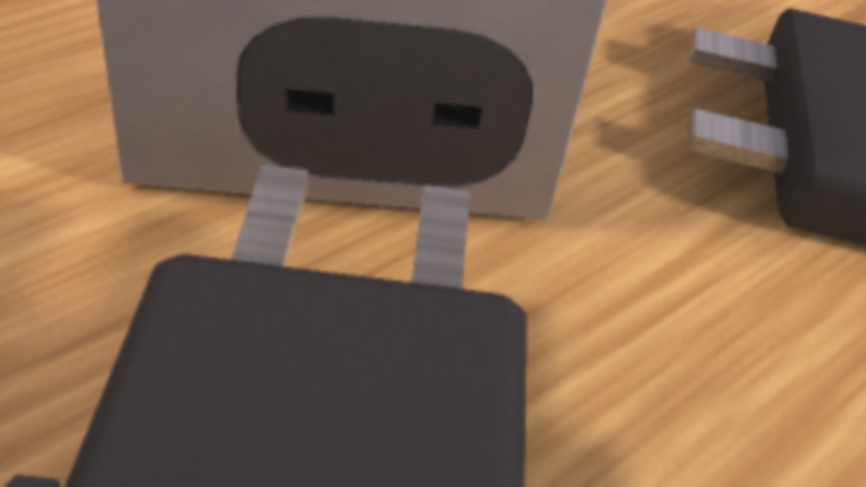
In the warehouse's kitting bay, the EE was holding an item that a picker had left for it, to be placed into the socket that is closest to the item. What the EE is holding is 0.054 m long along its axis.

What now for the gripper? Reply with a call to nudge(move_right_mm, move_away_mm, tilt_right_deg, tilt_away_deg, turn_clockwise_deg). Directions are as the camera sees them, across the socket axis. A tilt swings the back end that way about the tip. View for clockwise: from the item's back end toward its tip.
nudge(1.0, -0.3, 3, 0, 0)
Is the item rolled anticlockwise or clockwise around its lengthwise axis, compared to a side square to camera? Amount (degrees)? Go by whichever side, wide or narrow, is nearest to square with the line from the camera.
anticlockwise, 4°
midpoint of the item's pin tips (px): (366, 184)
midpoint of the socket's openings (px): (384, 109)
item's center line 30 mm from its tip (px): (317, 424)
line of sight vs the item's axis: 54°
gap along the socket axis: 13.0 mm
